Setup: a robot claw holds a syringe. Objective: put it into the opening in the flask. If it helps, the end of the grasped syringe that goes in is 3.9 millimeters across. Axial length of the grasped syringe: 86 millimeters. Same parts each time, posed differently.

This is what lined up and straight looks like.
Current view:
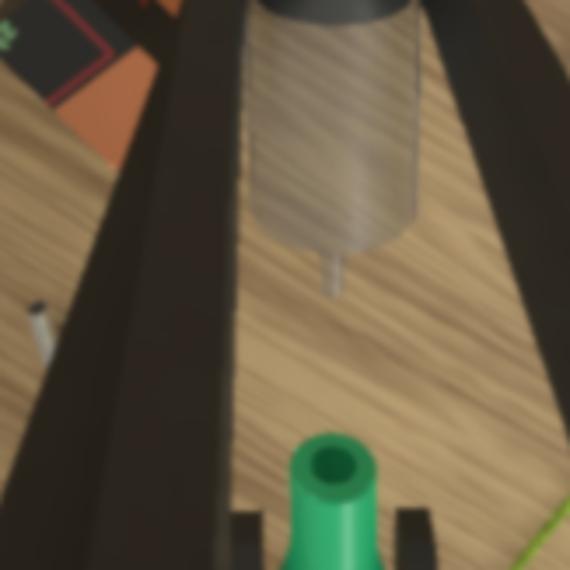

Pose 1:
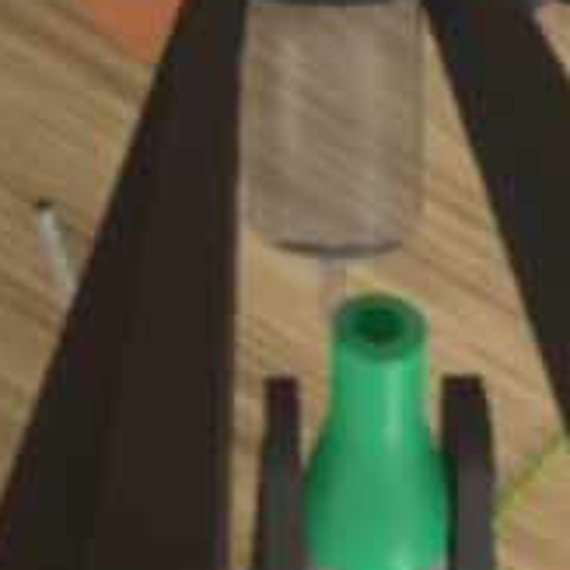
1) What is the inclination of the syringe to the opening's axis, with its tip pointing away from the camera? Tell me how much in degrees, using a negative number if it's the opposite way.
-12.4
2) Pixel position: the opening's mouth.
(378, 324)
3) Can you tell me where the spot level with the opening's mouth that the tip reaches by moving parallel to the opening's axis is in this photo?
(333, 324)
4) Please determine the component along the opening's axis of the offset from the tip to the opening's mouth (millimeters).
0.5 mm

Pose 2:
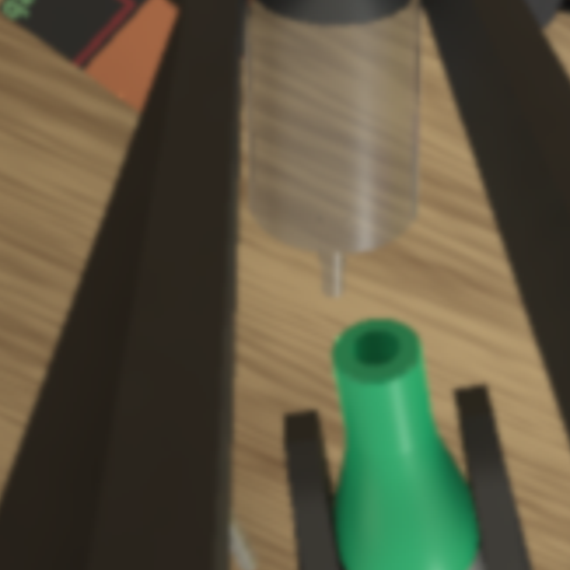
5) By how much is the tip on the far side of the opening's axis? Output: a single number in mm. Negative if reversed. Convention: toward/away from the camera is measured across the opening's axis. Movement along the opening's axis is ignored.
1.2
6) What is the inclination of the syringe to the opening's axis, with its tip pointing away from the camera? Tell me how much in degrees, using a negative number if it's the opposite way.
0.4
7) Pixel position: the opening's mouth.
(375, 347)
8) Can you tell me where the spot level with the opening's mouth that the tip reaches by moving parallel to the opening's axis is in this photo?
(343, 347)
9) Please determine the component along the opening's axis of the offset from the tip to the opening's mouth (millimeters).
9.2 mm
